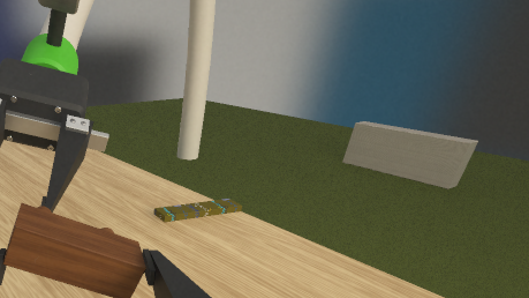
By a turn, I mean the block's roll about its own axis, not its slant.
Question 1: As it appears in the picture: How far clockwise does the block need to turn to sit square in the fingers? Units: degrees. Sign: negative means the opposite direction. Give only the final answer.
-20
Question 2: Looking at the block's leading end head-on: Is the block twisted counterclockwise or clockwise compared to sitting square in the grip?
Counterclockwise
